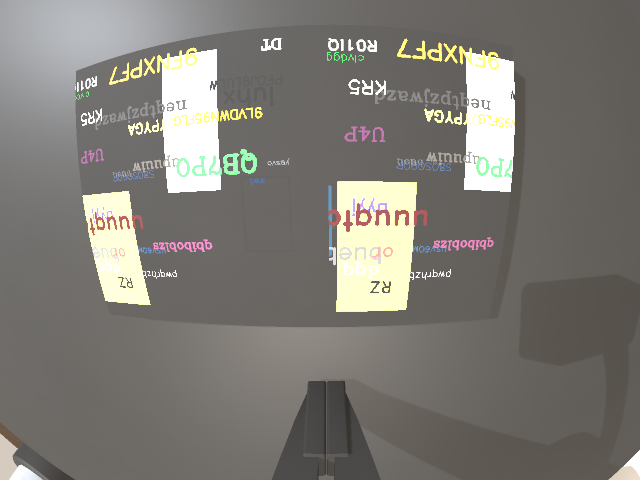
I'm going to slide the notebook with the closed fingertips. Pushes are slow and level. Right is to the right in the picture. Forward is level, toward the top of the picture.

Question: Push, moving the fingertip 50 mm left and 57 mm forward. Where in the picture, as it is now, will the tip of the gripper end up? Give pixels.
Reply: (176, 255)

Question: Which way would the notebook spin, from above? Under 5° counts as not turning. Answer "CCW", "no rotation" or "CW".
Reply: CW
